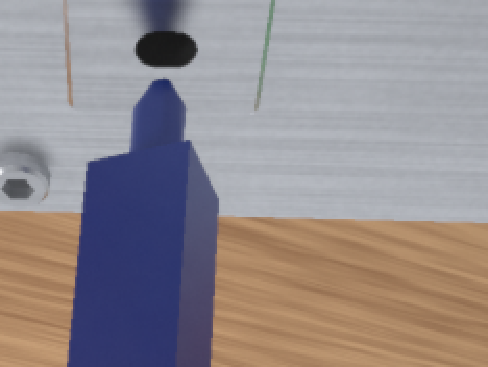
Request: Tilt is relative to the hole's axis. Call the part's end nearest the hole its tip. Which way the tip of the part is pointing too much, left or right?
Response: It points too much to the right.
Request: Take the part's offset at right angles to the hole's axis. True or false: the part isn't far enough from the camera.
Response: False
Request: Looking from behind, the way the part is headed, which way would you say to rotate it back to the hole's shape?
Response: Clockwise.
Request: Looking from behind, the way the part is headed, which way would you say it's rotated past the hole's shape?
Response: Counterclockwise.
